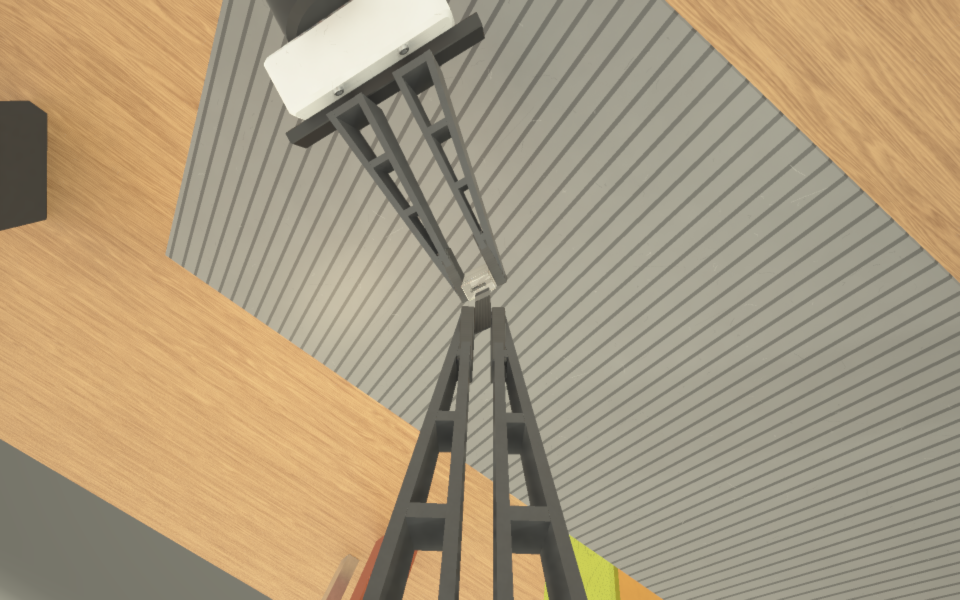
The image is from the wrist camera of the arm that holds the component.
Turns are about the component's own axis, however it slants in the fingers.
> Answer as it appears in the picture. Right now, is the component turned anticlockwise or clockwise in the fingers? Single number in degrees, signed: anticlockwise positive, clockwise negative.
28
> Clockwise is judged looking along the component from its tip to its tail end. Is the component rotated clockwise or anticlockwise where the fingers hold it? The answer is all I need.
clockwise
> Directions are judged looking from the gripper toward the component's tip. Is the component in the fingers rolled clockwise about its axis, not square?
no
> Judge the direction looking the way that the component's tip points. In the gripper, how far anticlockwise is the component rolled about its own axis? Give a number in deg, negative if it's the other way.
28
